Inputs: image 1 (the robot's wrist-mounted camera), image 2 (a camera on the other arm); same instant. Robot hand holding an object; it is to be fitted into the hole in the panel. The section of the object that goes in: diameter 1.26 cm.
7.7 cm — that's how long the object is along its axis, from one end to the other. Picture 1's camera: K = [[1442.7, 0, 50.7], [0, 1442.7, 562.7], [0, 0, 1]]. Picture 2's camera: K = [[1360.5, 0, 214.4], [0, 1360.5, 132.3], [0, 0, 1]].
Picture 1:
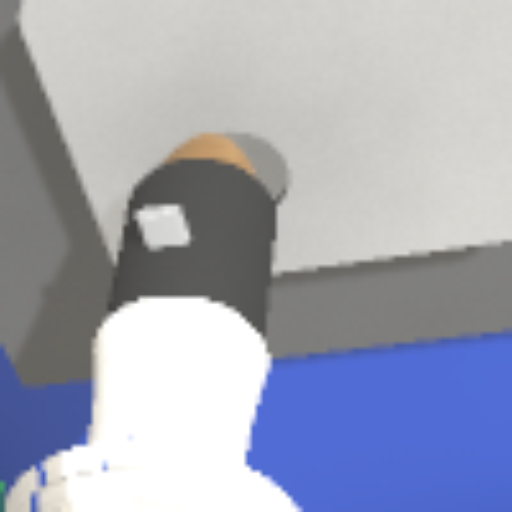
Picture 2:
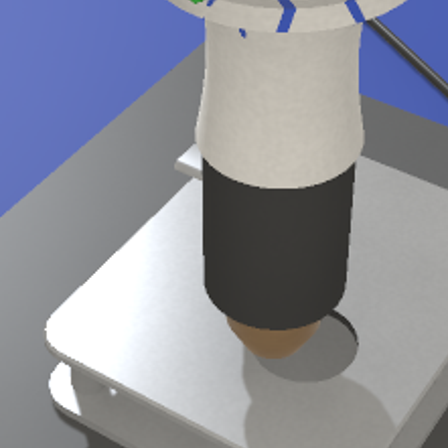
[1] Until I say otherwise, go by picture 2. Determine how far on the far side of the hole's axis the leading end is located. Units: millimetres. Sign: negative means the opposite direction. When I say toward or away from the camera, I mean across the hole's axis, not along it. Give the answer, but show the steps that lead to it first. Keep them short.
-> Picture 2: leading end at [272, 335], hole at [304, 341]
Picture 1: leading end at [210, 160], hole at [232, 177]
Let g be the gap along the axis, d the offset away from picture 2's camera, and s the offset to the right in picture 2
s ≈ -4.2 mm
In picture 2 it looks 0.4 mm out along the axis: 0.68 g + 0.74 d + 0.01 s = 0.4
In picture 1 it looks -1.8 mm out along the axis: 0.64 g - 0.58 d + 0.51 s = -1.8
Solving: g = 0.6 mm, d = 0.1 mm
Answer: 0.1
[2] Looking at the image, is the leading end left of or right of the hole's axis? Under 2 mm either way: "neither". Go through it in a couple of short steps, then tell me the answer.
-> Leading end at [272, 335], hole at [304, 341]
Gap along the axis ≈ 0.6 mm
Pushed straight in, it lands at [272, 338]
Its miss has a component of 31.7 px left
Scale that way ≈ 7.51 px/mm
Offset = 31.7 / 7.51 = 4.2 mm
Answer: Left
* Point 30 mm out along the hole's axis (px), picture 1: [209, 348]
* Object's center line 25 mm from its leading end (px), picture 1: [189, 300]
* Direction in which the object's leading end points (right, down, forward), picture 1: [0.16, -0.81, 0.56]
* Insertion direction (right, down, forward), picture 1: [0.16, -0.81, 0.56]
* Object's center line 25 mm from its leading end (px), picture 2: [277, 194]
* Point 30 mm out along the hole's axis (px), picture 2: [313, 169]
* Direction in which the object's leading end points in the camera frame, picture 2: [0.00, 0.78, 0.63]
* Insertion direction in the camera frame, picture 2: [0.00, 0.78, 0.63]
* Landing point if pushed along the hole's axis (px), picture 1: [210, 157]
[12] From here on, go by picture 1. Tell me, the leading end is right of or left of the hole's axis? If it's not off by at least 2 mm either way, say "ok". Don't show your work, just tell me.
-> Left
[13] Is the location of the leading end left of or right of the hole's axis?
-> Left
